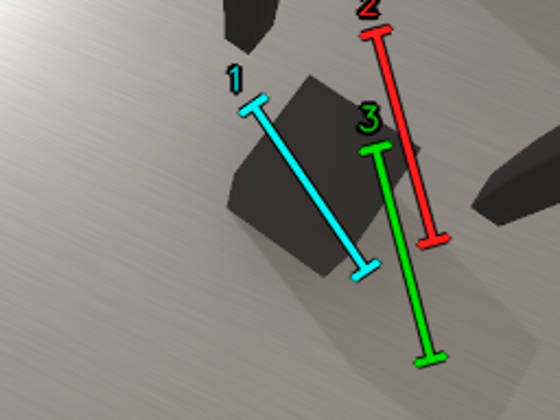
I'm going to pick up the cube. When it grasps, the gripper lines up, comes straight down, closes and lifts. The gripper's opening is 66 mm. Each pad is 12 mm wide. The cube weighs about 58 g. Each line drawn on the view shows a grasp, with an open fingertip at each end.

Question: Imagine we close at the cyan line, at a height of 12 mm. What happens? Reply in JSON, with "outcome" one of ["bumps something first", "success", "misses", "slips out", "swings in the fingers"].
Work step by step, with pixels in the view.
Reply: Open fingertips: (253, 105) and (365, 270)
Way in: clear.
The fingers overlap it by 28 mm from their tips.
Width at the pads: 46 mm
Once gripped, the pads press on it about 20° from head-on.
Weight: about 58 g
Center of mass: (317, 180), 2 mm horizontally from the middle of where it's gripped
The pads can hold that.
Answer: {"outcome": "success"}
